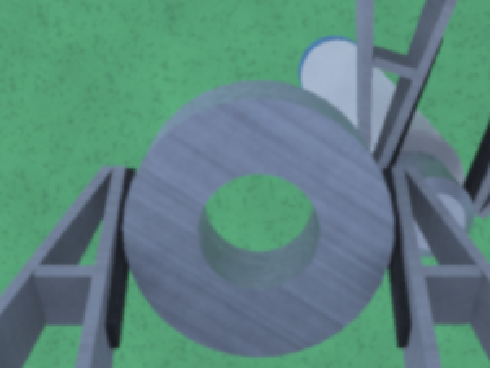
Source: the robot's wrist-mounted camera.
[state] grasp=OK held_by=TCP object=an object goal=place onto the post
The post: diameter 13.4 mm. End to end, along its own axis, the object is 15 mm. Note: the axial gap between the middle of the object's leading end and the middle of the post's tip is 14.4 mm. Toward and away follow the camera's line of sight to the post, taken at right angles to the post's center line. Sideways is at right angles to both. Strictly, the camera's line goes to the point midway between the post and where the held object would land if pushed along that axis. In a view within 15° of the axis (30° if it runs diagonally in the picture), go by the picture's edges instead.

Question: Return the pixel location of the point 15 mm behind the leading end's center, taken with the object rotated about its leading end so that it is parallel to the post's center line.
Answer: (265, 238)
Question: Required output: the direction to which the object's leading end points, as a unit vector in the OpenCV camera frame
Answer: [-0.02, -0.28, 0.96]
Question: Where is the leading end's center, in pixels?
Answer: (259, 199)
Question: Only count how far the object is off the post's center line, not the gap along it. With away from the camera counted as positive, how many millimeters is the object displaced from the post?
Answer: -19.7 mm
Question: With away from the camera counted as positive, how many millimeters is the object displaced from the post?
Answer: -19.7 mm
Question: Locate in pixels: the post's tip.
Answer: (435, 222)
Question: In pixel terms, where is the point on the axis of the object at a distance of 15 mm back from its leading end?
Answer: (259, 233)
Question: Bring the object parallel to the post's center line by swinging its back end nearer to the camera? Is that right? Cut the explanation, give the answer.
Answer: no
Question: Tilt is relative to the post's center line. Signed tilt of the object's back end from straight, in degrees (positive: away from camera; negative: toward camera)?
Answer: -3°
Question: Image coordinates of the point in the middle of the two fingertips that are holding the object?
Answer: (259, 178)
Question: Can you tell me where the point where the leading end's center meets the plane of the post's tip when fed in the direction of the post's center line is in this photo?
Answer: (254, 170)
